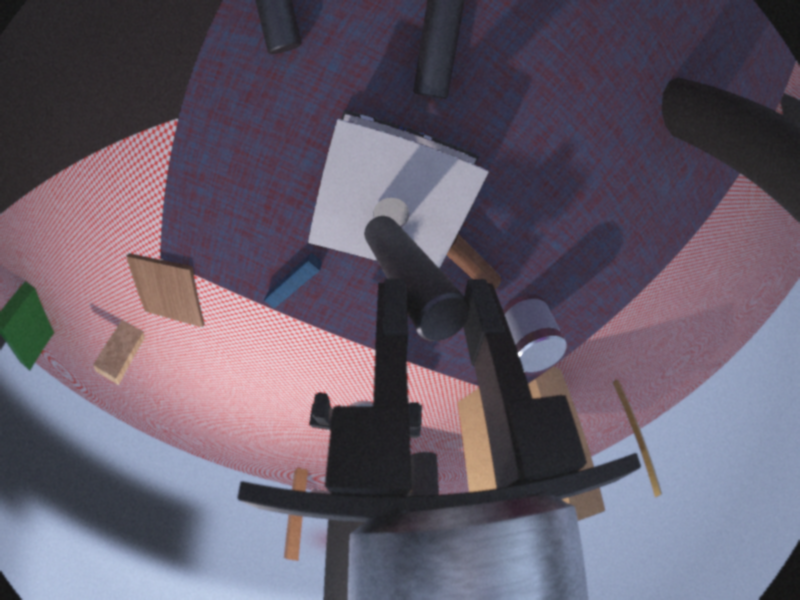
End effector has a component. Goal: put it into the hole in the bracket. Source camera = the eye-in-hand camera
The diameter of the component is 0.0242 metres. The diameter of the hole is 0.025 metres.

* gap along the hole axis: 6.3 mm
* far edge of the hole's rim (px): (390, 230)
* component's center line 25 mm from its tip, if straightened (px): (380, 250)
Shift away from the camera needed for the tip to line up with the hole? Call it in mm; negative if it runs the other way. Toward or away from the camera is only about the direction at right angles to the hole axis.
-10.5
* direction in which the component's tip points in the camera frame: [-0.28, -0.55, 0.79]
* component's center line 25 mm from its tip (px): (391, 245)
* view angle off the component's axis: 25°
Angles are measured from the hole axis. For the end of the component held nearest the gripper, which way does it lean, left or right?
right
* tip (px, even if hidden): (381, 231)
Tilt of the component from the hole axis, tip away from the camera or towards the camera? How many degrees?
7° away
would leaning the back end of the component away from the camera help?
yes
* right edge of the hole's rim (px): (409, 215)
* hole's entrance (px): (391, 214)
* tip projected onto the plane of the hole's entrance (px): (381, 227)
